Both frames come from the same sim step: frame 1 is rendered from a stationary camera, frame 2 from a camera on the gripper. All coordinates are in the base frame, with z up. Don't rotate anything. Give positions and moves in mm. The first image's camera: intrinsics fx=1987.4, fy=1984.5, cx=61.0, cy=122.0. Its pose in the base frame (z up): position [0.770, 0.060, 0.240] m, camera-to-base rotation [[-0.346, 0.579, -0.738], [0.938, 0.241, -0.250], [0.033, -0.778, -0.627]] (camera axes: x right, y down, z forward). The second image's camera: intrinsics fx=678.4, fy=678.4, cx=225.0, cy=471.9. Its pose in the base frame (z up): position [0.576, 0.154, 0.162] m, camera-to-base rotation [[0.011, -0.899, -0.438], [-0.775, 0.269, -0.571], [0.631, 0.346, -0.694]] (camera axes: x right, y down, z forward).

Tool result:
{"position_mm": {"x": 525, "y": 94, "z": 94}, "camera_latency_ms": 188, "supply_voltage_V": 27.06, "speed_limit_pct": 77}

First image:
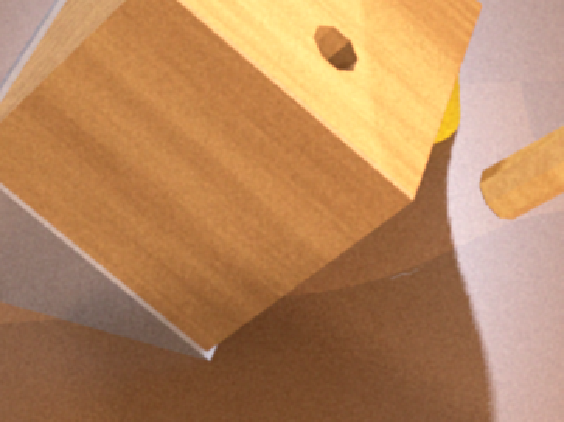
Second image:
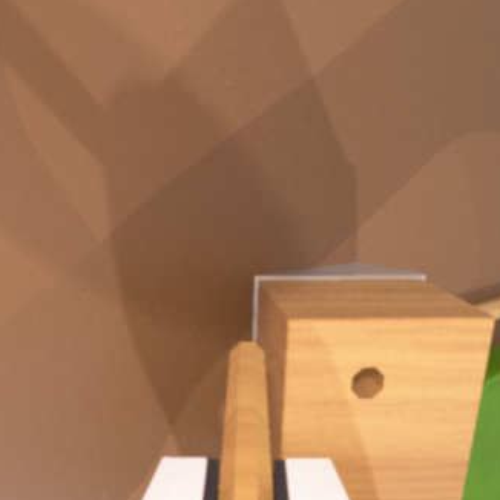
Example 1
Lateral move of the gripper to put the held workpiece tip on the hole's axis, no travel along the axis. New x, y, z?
{"x": 516, "y": 67, "z": 112}
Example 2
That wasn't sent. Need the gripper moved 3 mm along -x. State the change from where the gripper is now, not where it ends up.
{"x": -3, "y": 0, "z": 0}
